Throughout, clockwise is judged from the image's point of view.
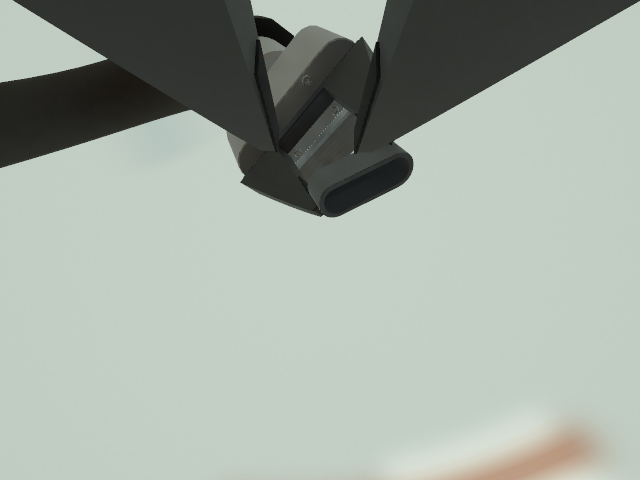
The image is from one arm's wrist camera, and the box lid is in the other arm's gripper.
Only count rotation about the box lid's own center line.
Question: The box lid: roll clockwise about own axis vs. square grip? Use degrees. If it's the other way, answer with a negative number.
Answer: 27
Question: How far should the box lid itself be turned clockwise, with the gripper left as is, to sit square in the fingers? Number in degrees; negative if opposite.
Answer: -27
